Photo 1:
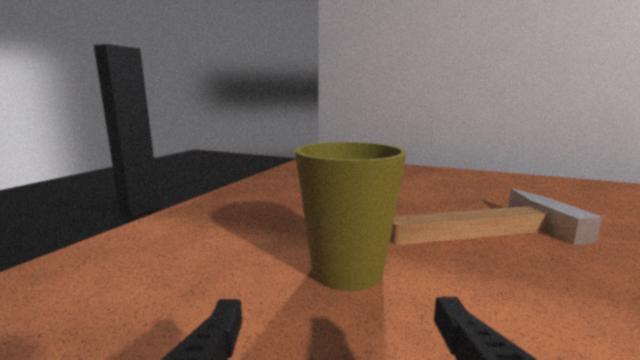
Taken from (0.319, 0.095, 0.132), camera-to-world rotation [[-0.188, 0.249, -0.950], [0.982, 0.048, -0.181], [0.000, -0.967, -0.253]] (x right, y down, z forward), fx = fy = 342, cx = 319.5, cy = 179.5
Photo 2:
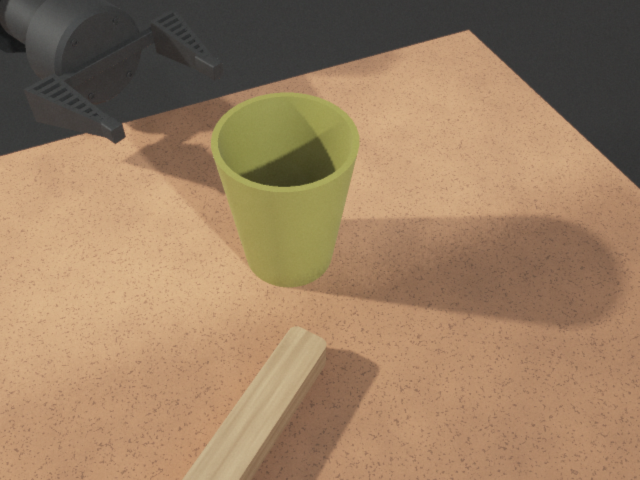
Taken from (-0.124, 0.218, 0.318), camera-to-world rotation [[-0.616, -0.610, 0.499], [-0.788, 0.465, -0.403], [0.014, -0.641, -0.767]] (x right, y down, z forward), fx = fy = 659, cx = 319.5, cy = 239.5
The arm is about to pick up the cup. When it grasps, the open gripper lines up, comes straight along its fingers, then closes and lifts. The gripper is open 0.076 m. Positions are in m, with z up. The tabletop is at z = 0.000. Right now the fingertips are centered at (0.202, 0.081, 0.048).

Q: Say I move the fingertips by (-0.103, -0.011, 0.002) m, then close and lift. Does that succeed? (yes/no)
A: yes

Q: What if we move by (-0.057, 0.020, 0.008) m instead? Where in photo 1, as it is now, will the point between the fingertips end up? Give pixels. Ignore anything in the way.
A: (389, 237)

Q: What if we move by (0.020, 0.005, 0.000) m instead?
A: (346, 347)

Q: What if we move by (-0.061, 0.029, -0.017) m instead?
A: (403, 276)

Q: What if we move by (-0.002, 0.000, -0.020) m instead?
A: (338, 349)

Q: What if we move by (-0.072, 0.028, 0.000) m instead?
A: (403, 239)

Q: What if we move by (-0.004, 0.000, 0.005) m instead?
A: (339, 293)
